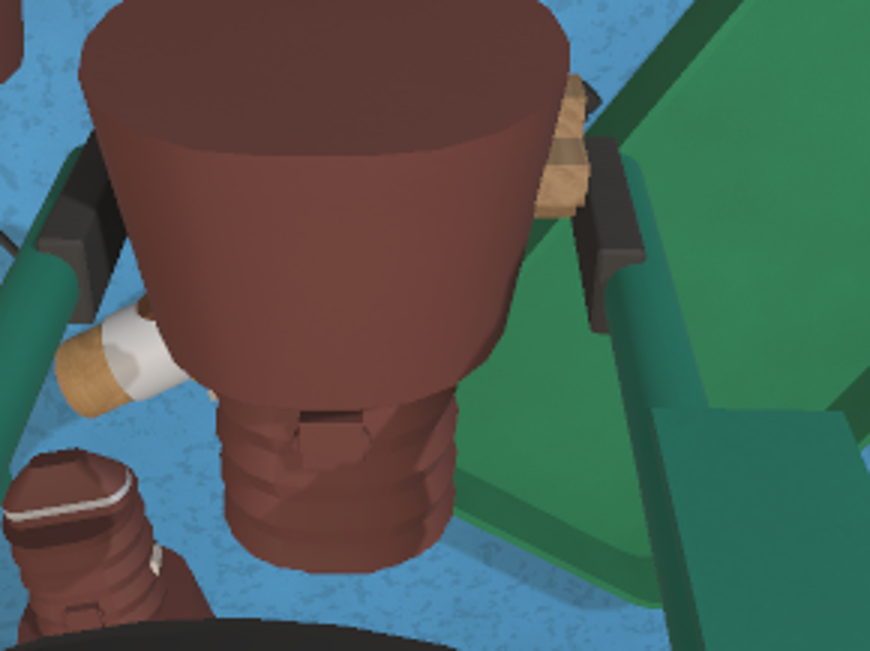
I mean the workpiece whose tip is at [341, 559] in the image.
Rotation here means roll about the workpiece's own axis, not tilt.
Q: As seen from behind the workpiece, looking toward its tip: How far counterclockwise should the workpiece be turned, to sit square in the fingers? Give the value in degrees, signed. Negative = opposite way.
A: -2
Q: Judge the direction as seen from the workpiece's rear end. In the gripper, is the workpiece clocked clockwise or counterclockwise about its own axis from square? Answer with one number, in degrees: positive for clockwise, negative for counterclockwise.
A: -2
